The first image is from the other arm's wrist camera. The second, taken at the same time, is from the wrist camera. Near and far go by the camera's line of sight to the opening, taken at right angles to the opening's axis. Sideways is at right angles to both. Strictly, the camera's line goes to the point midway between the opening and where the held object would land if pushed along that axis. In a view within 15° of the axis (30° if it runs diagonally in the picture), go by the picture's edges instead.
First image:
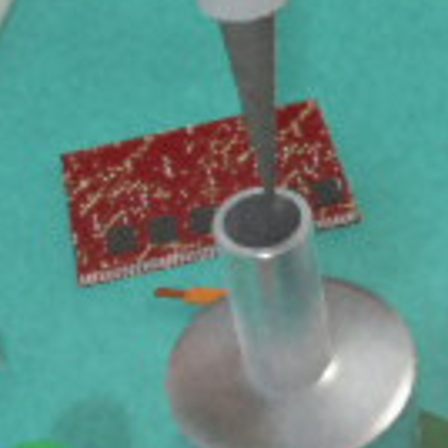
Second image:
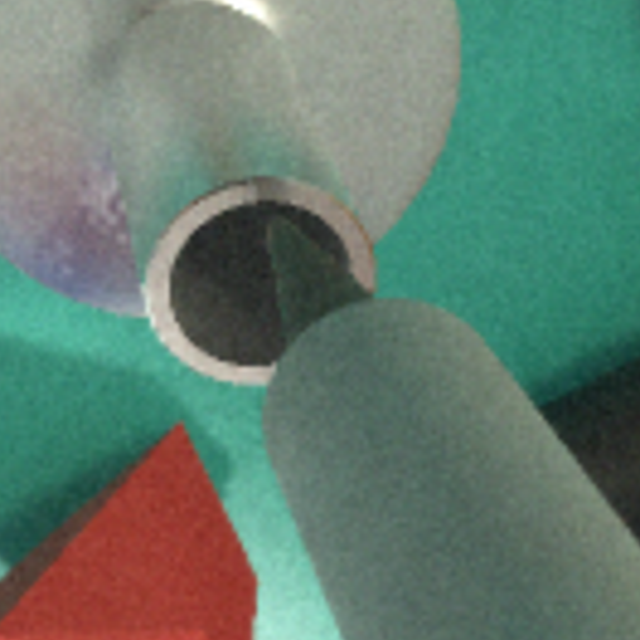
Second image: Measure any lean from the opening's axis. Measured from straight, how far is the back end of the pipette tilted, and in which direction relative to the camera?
9°, toward the camera
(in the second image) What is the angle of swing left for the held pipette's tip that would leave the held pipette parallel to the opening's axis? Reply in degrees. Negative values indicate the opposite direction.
-3
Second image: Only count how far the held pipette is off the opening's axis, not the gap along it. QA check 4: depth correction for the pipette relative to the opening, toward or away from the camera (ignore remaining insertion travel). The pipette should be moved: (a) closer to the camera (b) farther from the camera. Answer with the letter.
b
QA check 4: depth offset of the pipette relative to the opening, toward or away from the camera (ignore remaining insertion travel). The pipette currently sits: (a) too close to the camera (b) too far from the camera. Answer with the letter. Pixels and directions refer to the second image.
a
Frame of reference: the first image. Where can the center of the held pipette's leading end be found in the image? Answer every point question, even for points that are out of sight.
(271, 199)
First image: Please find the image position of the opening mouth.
(262, 219)
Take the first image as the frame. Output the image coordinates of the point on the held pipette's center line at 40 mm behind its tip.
(247, 33)
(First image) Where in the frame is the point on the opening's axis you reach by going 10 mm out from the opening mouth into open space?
(255, 186)
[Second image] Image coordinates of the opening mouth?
(260, 285)
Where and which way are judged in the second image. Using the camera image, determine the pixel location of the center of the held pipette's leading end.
(278, 228)
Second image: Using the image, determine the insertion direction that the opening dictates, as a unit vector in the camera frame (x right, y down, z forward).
[-0.04, -0.39, 0.92]
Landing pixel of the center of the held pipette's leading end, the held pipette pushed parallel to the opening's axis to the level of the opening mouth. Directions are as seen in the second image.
(277, 226)
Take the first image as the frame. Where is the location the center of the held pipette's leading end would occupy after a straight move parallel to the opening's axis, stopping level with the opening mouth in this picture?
(271, 200)
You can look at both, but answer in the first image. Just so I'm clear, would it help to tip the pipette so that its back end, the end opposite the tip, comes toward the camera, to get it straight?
Yes
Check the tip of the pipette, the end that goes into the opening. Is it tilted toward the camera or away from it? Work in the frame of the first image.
Toward the camera
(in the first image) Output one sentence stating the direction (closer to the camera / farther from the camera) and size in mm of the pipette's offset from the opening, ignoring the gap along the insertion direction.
The pipette is 5.5 mm farther from the camera.
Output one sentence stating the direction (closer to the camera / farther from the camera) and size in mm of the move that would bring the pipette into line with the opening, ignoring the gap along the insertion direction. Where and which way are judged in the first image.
Move it 5.5 mm closer to the camera.
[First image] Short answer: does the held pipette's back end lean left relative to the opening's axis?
no
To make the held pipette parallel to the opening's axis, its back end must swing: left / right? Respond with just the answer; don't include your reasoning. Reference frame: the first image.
left
